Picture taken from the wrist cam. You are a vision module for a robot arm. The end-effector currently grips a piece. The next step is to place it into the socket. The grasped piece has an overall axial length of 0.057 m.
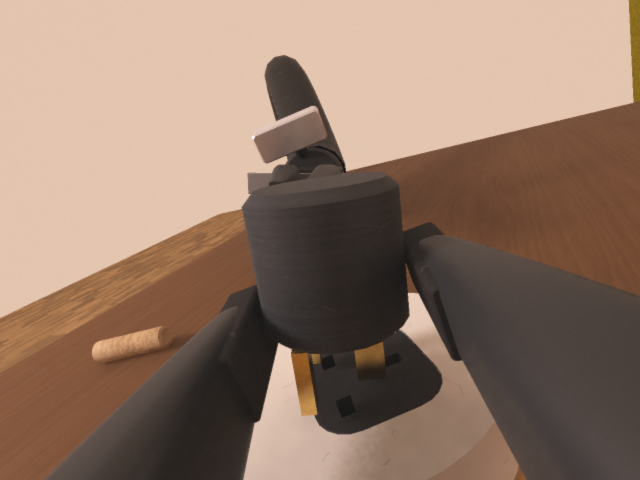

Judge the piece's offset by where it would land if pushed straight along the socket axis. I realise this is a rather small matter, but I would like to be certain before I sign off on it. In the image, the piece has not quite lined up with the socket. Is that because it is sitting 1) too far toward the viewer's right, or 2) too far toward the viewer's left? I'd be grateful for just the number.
2
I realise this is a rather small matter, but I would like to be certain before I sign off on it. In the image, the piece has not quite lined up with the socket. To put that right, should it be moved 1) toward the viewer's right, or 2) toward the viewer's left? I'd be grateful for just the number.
1
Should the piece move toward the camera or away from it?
away
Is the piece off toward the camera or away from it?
toward
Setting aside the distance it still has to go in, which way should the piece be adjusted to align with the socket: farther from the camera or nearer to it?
Farther
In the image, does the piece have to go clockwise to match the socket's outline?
No.
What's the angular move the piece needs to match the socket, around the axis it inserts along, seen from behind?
15 degrees counterclockwise
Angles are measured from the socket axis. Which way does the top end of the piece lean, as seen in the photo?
Right
